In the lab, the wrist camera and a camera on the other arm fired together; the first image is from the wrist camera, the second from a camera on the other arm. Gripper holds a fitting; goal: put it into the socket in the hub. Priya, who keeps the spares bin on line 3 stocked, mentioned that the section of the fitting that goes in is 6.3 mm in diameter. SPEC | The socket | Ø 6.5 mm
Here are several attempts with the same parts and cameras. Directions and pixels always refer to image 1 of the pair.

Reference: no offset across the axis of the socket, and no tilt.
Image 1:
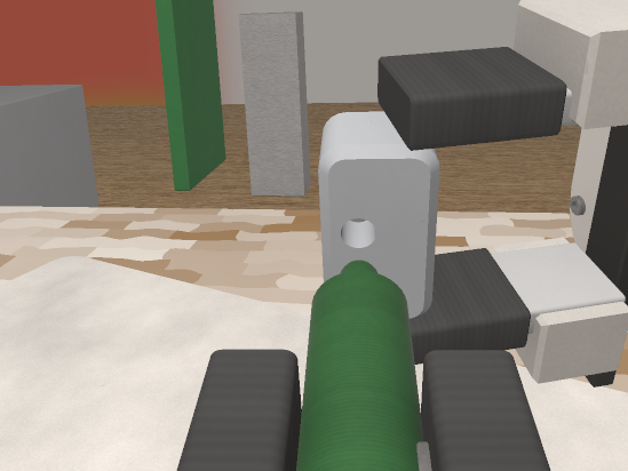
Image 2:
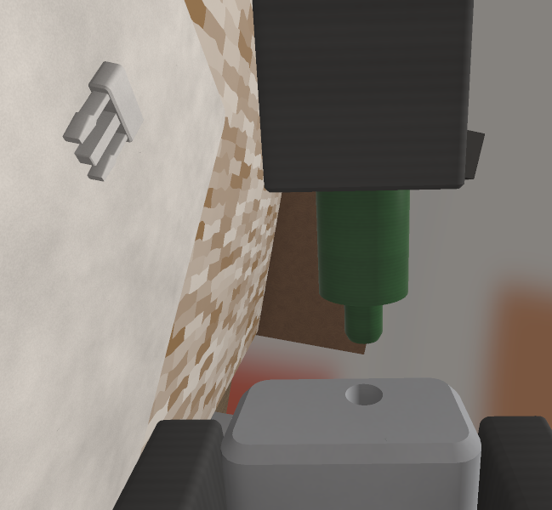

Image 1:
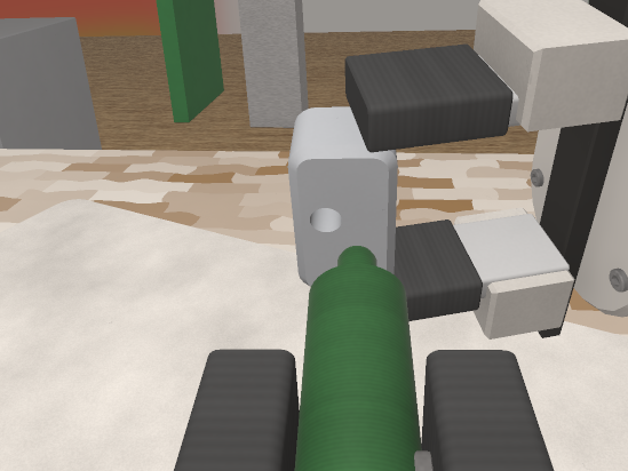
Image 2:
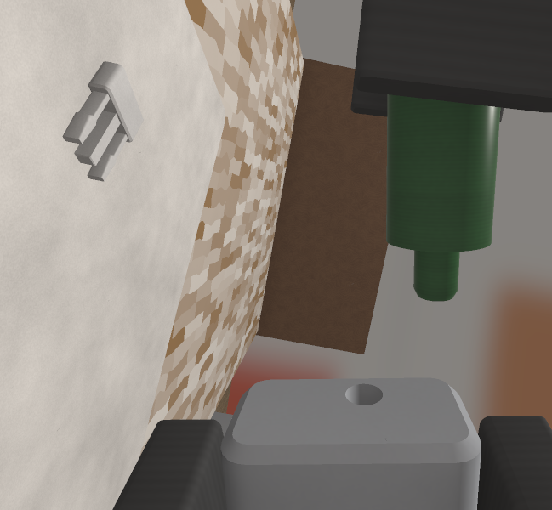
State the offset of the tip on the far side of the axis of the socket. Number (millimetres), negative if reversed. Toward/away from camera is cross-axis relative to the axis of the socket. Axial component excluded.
-11
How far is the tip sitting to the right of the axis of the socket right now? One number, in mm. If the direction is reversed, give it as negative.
6
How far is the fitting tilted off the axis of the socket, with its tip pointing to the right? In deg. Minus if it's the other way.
0.0
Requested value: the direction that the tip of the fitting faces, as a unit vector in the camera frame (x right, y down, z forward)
[0.03, -0.54, 0.84]

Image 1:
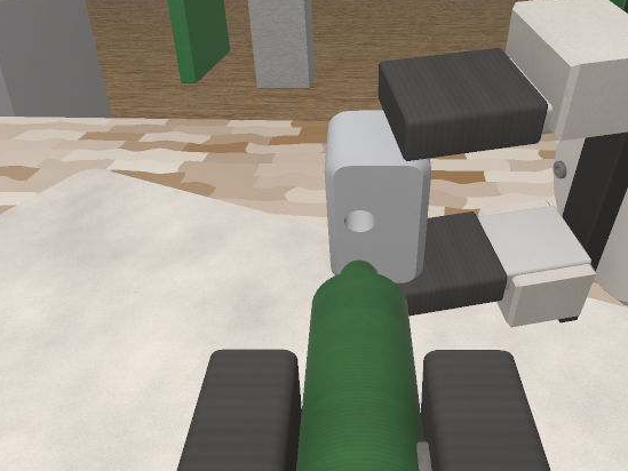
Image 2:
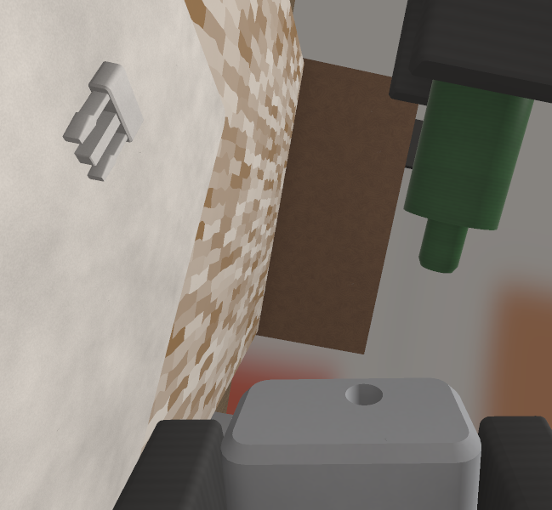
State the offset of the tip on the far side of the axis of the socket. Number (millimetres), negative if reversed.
-12
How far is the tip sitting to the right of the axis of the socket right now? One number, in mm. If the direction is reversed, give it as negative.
0
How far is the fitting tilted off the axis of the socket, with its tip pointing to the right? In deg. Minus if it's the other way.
-0.6
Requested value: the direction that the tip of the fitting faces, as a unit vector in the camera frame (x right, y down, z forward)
[0.03, -0.42, 0.91]
